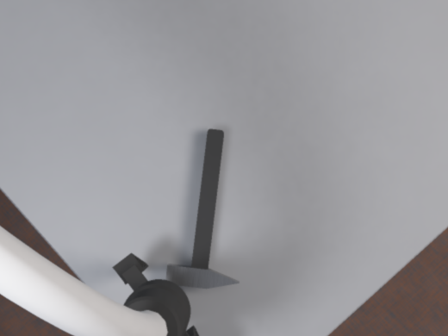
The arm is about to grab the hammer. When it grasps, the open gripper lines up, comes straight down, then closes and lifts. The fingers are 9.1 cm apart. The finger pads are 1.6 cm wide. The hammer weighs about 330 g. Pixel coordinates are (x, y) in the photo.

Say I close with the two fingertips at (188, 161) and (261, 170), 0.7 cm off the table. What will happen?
It swings in the fingers, since they grip too far from its center of mass.
